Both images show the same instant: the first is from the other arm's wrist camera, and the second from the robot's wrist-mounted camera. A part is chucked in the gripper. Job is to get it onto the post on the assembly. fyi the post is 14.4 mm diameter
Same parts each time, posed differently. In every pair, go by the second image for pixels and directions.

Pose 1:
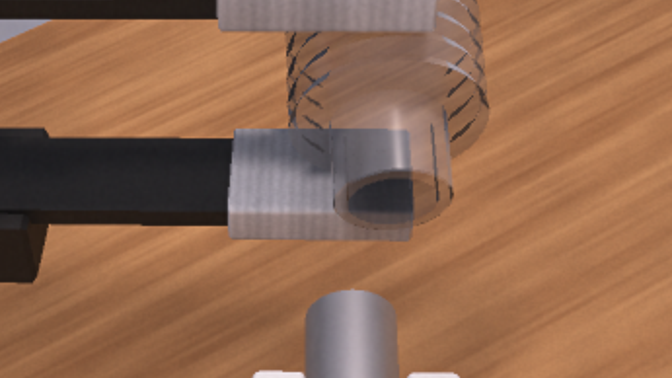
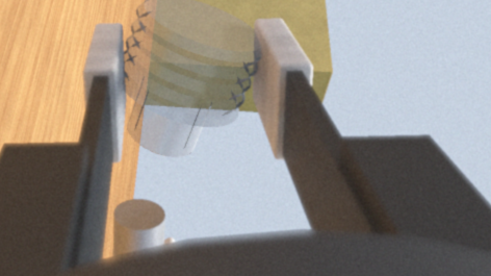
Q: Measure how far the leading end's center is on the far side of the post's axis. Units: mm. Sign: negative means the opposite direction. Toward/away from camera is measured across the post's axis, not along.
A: +7.1

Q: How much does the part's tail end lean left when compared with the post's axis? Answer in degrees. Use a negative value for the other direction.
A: -16

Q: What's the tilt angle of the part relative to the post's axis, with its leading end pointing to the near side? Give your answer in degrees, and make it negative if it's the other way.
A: -2

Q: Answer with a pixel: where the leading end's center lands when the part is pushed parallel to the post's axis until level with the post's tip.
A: (157, 199)

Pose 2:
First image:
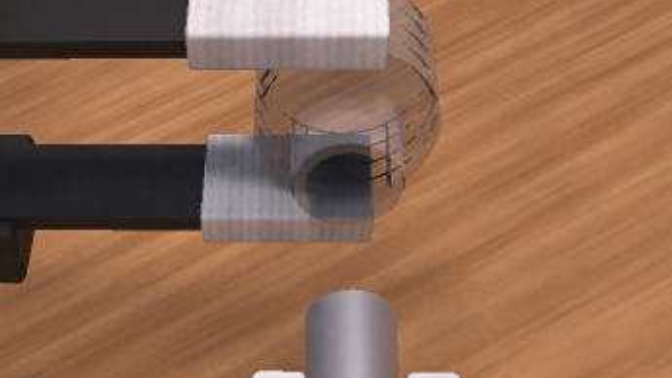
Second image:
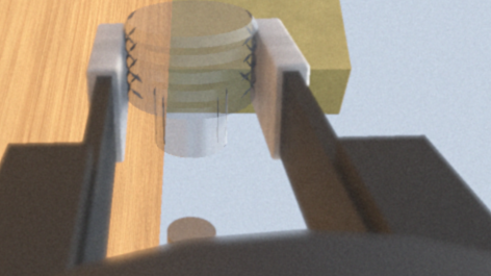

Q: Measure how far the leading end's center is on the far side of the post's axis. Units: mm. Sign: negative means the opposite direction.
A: 0.0

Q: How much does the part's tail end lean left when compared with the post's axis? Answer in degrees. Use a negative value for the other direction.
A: 0

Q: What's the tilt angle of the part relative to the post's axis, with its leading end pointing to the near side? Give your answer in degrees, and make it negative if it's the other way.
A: 0

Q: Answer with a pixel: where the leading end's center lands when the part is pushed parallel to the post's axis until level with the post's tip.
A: (191, 231)

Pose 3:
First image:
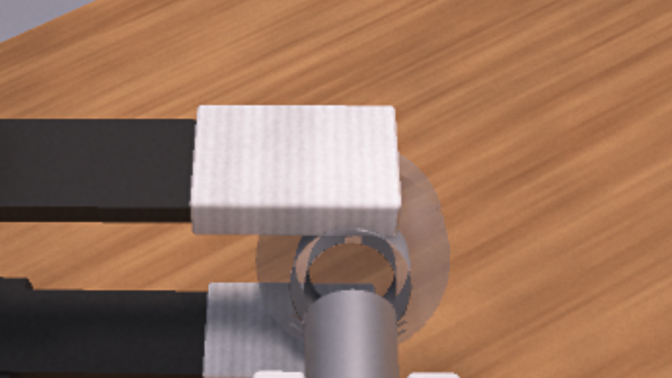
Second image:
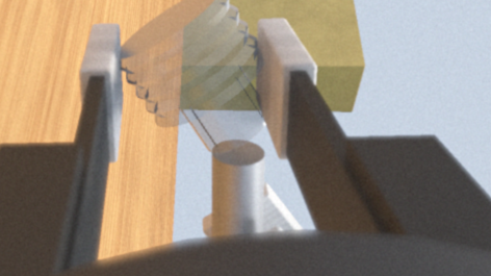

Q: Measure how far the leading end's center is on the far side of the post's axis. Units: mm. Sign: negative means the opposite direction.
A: 0.0

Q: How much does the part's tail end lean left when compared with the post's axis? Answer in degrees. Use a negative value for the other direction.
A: +32

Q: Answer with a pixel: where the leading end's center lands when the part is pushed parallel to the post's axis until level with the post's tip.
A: (237, 152)
